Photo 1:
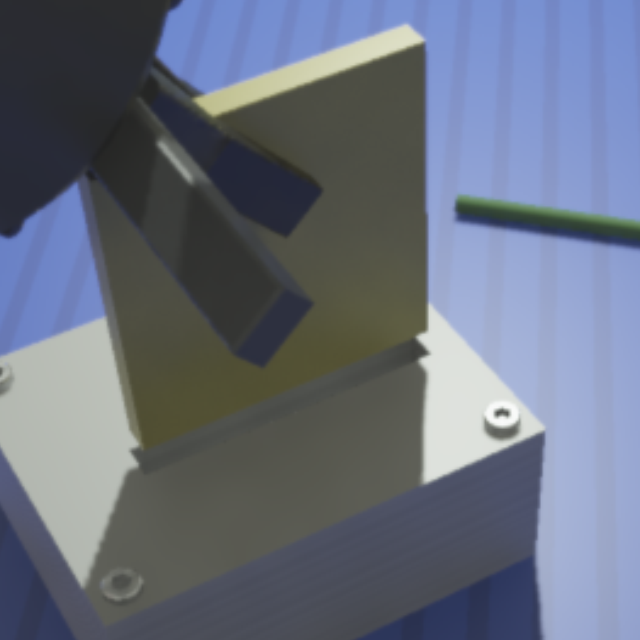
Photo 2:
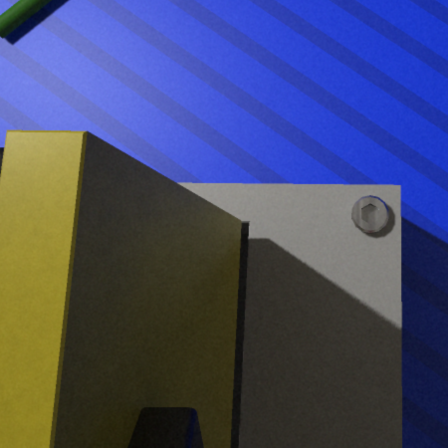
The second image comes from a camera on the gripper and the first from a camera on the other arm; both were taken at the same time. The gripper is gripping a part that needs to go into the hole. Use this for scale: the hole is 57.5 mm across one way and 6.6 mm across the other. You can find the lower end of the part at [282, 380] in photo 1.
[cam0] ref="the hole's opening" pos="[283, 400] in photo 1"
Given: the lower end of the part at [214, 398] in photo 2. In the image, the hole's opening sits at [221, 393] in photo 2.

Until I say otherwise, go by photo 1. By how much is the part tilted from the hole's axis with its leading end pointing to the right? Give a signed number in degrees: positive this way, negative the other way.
0

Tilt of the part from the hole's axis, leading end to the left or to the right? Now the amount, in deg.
0°
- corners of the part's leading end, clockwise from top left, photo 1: [129, 431], [412, 314], [428, 332], [143, 452]
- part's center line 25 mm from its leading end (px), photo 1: [271, 270]
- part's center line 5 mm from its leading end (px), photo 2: [207, 404]
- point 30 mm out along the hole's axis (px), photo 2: [165, 437]
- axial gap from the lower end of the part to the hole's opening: 0.0050 m
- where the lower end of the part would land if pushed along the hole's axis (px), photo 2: [221, 393]
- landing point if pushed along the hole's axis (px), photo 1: [284, 400]
